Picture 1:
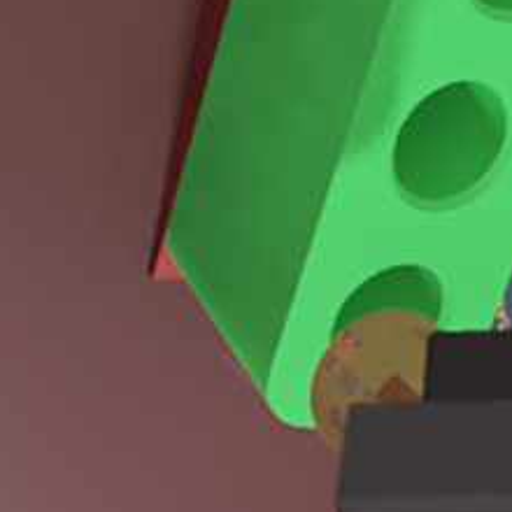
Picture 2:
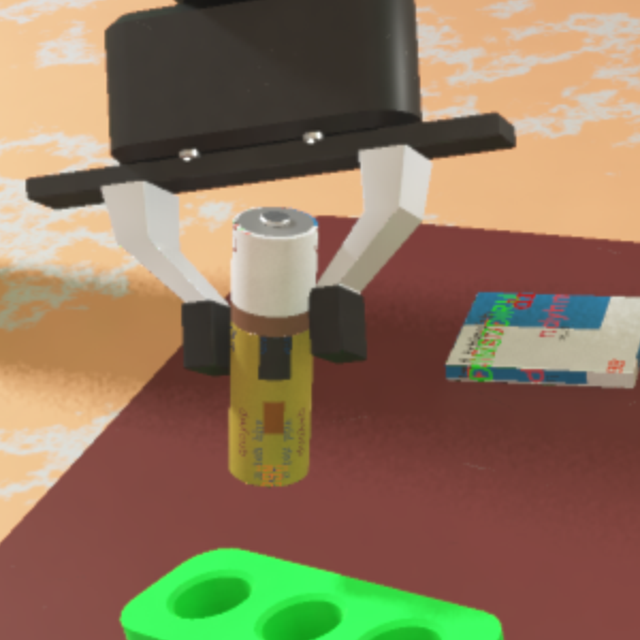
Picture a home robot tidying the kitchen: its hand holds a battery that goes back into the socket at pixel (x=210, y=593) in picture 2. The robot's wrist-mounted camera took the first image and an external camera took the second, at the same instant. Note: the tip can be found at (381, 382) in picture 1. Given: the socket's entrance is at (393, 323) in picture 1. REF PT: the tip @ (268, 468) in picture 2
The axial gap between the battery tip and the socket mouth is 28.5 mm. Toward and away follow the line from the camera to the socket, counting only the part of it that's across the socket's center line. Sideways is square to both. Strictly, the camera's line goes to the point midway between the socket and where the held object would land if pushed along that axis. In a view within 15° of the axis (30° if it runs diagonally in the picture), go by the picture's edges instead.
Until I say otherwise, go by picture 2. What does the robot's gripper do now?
Swing the battery's back end 15° to the left and 5° away from the viewer, pivoting on its tip. Shift the battery 24 mm to the left and 5 mm toward the viewer. Then slide it straight in.
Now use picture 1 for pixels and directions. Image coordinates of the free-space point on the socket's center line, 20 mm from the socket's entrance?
(455, 395)
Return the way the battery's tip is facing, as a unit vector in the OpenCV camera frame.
[-0.50, -0.20, 0.84]
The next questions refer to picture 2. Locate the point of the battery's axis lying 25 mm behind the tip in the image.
(271, 384)
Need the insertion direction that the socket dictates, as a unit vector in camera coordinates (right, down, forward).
[0.19, 0.86, 0.48]
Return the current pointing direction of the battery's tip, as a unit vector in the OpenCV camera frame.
[-0.08, 0.86, 0.51]
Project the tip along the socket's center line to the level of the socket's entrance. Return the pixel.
(294, 559)
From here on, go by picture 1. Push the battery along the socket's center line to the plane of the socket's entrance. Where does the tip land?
(293, 270)
